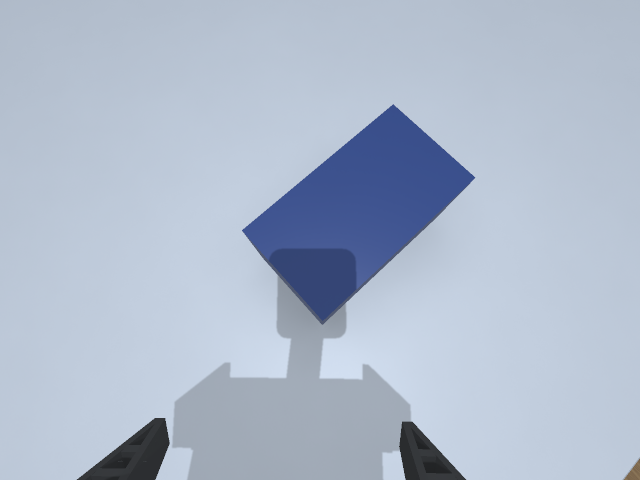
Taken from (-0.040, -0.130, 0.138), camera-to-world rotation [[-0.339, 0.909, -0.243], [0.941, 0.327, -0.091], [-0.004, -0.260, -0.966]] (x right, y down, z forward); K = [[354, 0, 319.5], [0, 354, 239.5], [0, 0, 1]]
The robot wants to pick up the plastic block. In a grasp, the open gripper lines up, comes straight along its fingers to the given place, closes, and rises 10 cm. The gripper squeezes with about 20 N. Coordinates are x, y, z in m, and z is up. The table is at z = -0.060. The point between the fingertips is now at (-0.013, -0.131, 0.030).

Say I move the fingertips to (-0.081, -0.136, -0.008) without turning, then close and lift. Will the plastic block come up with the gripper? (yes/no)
no

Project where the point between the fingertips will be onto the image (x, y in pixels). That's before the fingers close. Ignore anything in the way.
(341, 238)

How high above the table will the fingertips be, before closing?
0.052 m

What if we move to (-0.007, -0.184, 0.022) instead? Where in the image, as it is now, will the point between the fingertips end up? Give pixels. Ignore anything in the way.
(117, 379)

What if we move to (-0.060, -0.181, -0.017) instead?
(230, 252)
